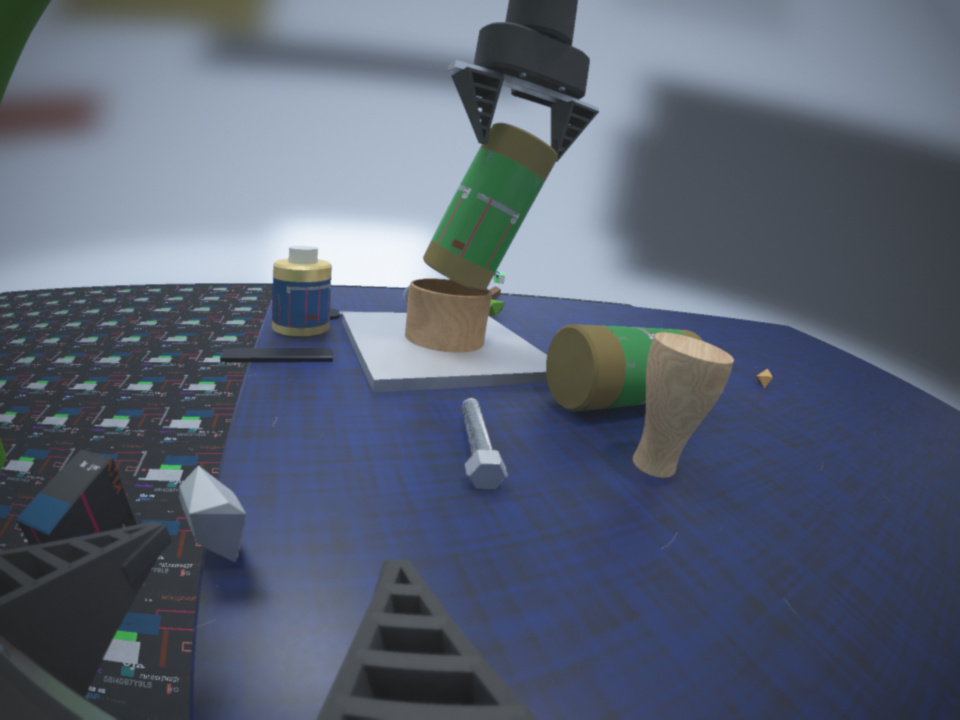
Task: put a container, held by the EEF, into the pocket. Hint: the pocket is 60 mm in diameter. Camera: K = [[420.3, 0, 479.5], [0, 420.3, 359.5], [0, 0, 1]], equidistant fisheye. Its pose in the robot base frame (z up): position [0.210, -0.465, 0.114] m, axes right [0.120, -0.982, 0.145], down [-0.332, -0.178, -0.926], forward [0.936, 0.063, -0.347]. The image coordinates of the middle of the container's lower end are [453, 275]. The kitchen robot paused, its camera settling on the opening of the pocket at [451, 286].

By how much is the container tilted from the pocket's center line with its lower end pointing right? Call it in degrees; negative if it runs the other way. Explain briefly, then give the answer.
Lower end at [453, 275]
50 mm back along its center line: [484, 216]
If it were straight, that would be at [462, 210]
The difference has a component of 22.3 px right
At about 1.35 px/mm, that's 22.3 / 1.35 = 16.5 mm
Its top leans asin(16.5 / 50) = 19° that way, so its lower end points left
=> -19
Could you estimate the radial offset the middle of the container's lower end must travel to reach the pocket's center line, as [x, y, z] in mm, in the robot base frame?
[4.4, 1.4, 0.0]
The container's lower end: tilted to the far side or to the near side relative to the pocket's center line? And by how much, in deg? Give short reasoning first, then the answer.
If it were straight, the container would be seen about 81° from end-on
It's seen about 82° from end-on
Its top leans 82 - 81 = 1° to the far side, so its lower end points to the near side
=> 1° to the near side
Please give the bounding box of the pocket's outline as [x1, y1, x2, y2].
[412, 278, 489, 296]
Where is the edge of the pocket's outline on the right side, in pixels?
[489, 291]
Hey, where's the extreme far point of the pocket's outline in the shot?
[452, 279]
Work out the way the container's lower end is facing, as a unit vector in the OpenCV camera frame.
[-0.46, 0.84, 0.29]
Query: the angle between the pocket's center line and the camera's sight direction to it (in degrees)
79
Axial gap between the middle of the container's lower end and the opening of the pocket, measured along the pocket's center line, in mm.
9.9 mm
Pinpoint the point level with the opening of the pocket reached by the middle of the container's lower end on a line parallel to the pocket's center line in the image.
[451, 287]
